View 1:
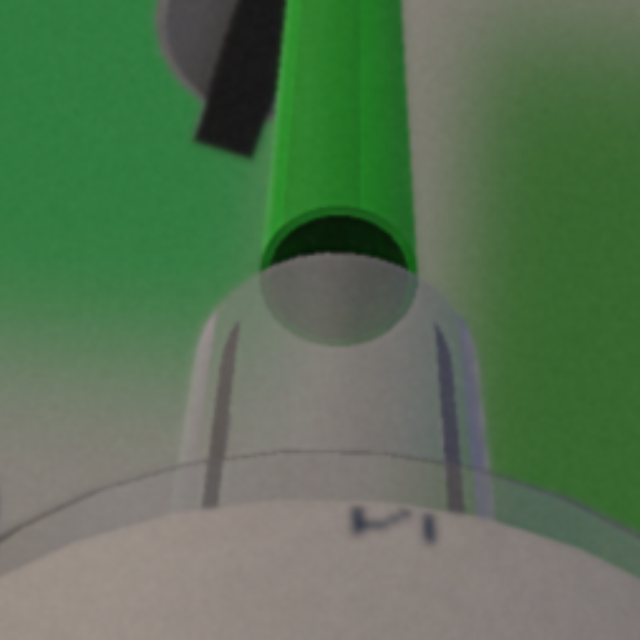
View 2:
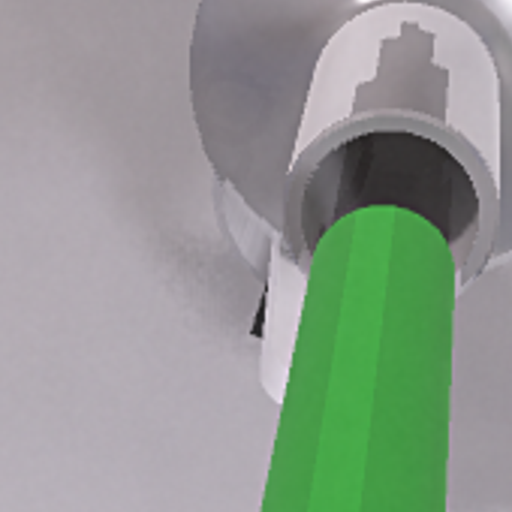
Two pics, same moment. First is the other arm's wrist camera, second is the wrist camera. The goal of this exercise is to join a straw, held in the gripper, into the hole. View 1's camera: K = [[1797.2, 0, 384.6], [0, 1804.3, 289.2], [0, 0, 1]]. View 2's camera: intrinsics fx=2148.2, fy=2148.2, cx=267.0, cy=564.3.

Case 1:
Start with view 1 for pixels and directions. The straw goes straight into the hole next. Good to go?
Yes. It's lined up and straight, so guide it straight in.
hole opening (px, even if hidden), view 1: (336, 377)
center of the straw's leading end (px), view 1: (338, 277)
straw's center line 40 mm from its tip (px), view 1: (344, 43)
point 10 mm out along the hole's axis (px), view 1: (338, 291)
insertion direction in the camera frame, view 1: [0.01, 0.48, -0.88]
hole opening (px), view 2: (389, 217)
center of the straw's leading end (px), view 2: (382, 275)
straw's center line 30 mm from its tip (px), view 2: (359, 466)
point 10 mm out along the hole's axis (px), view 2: (383, 266)
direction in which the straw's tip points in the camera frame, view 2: [0.09, -0.48, 0.87]
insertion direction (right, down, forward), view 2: [0.09, -0.48, 0.87]
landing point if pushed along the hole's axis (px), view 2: (389, 217)
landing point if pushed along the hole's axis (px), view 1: (336, 377)
